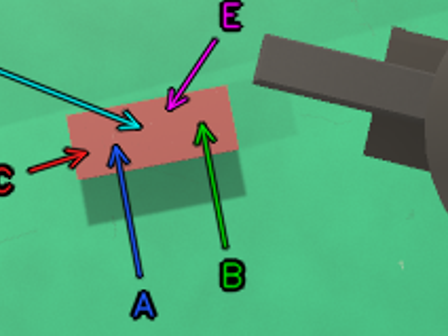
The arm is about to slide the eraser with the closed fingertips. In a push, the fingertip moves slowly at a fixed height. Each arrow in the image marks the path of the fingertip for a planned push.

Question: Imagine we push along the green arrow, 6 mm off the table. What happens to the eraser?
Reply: It slides, and turns counterclockwise by about 30° (seen from above).

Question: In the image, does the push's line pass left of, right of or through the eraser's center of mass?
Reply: Right of it

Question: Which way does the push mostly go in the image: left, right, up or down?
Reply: up
